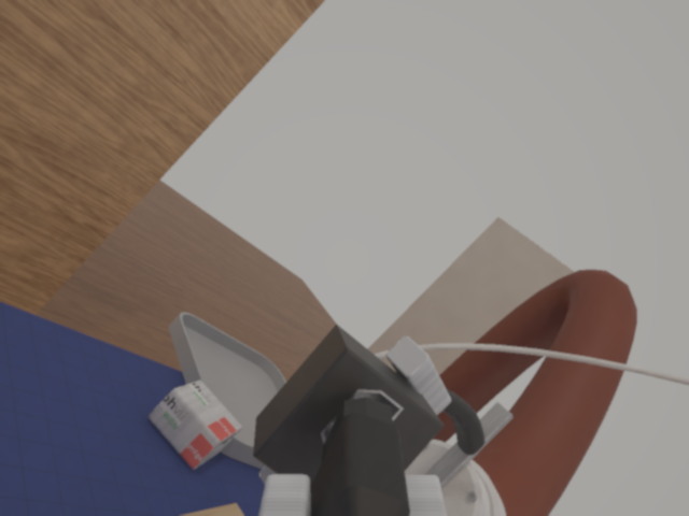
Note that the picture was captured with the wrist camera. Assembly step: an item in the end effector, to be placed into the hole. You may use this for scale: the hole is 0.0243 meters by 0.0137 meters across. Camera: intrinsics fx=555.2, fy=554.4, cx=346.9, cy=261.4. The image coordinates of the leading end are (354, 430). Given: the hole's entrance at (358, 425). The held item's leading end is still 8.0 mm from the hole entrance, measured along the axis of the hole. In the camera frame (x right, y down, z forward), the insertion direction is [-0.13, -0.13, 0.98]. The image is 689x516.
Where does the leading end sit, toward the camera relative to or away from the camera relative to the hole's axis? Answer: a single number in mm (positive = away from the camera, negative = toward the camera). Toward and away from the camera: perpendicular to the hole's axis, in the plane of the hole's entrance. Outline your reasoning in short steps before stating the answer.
Leading end at (354, 430), hole at (358, 425)
Gap along the axis ≈ 8.0 mm
Pushed straight in, it lands at (350, 419)
Its miss has a component of 8.7 px toward the camera
Scale that way ≈ 3.07 px/mm
Offset = 8.7 / 3.07 = 2.8 mm
Answer: -2.8
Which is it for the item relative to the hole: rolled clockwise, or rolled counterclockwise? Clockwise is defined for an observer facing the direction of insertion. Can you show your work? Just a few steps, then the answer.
Across its leading end, its midline runs from (333, 423) to (374, 438)
Matched to the hole, that would run from (337, 417) to (370, 443)
So it's rolled about 19° counterclockwise
Answer: counterclockwise
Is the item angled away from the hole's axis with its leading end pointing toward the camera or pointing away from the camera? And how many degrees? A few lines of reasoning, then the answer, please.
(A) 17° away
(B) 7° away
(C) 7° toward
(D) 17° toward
Leading end at (354, 430)
30 mm back along its center line: (354, 504)
If it were straight, that would be at (371, 485)
The difference has a component of 14.4 px away from the camera
At about 3.83 px/mm, that's 14.4 / 3.83 = 3.8 mm
Its tail end leans asin(3.8 / 30) = 7° that way, so its leading end points toward the camera
Answer: C
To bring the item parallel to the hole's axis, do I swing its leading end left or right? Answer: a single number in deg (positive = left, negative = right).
10
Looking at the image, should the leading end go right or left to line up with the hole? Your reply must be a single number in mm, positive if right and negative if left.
1.6
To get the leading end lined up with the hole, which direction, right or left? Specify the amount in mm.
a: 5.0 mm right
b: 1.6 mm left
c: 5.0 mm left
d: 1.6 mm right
d
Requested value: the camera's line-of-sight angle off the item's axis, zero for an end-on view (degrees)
35°
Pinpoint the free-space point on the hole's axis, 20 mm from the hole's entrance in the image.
(368, 457)
